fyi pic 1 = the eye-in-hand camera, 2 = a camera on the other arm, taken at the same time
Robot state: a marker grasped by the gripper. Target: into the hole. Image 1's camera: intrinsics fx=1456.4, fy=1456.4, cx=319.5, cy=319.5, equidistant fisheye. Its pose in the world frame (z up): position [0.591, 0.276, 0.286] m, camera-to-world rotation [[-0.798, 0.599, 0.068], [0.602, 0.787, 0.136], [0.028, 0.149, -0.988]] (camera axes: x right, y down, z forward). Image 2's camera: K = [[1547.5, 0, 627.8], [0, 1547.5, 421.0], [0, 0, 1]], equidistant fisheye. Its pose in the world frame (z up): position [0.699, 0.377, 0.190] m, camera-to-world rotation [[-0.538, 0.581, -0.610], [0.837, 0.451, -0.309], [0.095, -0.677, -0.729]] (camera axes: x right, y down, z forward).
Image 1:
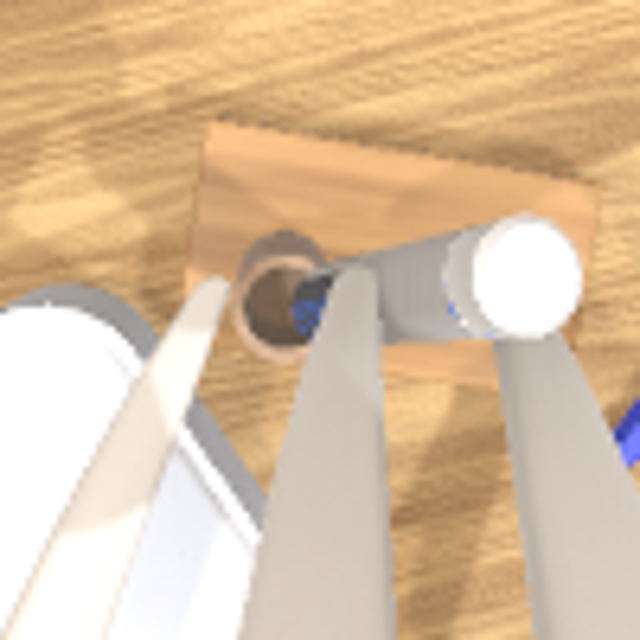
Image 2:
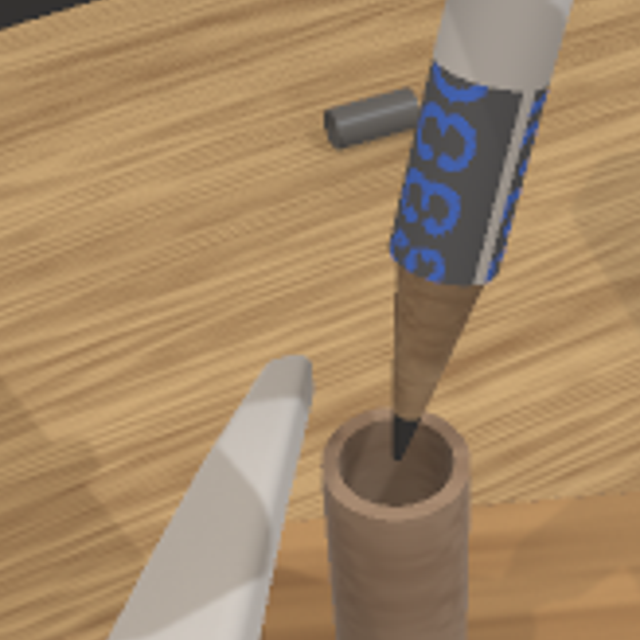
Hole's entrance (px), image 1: (285, 308)
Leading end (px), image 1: (285, 312)
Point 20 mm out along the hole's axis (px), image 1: (286, 327)
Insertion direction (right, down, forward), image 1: [-0.03, -0.15, 0.99]
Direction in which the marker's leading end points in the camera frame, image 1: [-0.28, 0.03, 0.96]
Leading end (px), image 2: (396, 457)
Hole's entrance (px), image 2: (395, 461)
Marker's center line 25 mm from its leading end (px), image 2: (442, 264)
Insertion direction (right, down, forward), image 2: [-0.10, 0.68, 0.73]
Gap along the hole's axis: 1 mm
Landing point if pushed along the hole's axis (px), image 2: (396, 464)
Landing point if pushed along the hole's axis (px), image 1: (285, 311)
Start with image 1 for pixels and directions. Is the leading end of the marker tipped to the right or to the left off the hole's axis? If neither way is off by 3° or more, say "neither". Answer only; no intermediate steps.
Left
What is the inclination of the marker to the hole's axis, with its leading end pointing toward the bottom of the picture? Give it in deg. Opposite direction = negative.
10
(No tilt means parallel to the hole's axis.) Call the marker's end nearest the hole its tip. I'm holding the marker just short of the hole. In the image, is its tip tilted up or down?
Down
